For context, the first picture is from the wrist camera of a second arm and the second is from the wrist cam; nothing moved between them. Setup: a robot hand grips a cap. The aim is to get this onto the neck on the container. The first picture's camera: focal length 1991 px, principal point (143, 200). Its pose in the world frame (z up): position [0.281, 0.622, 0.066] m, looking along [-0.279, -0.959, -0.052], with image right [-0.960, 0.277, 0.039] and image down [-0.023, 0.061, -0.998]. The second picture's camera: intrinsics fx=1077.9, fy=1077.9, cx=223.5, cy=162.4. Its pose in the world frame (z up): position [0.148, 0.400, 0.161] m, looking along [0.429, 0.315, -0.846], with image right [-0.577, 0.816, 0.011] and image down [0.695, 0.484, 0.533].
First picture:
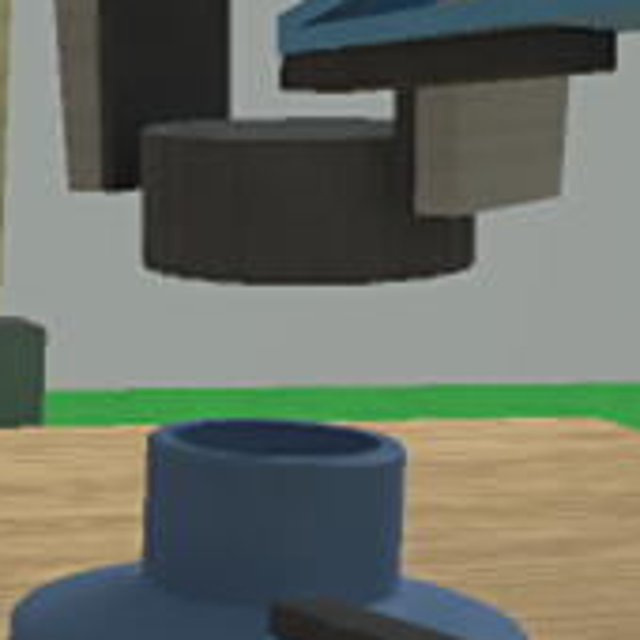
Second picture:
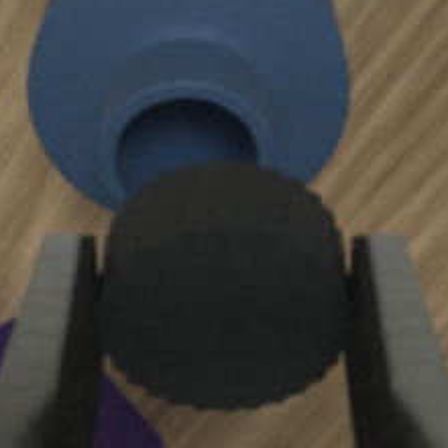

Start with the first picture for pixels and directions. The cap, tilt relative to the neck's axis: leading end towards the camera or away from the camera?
away
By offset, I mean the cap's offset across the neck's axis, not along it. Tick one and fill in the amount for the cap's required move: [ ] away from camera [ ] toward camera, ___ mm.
Away from camera, 6 mm
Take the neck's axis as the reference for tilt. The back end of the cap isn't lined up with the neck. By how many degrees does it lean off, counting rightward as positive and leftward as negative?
-3°
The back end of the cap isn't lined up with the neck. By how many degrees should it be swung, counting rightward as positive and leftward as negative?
+3°
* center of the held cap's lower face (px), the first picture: (307, 262)
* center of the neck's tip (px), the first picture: (276, 438)
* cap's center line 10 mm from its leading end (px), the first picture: (306, 155)
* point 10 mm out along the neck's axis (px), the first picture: (280, 334)
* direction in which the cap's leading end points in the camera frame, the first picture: [0.02, 0.99, 0.10]
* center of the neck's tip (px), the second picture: (186, 161)
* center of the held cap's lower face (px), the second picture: (224, 256)
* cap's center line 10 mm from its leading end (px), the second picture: (224, 311)
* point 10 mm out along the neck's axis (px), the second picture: (185, 201)
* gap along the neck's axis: 17 mm
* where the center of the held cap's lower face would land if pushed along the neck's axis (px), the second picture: (222, 181)
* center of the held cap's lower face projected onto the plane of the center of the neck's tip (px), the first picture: (299, 449)
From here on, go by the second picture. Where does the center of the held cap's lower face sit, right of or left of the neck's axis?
right
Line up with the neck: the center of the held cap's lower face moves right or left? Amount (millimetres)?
left, 5 mm
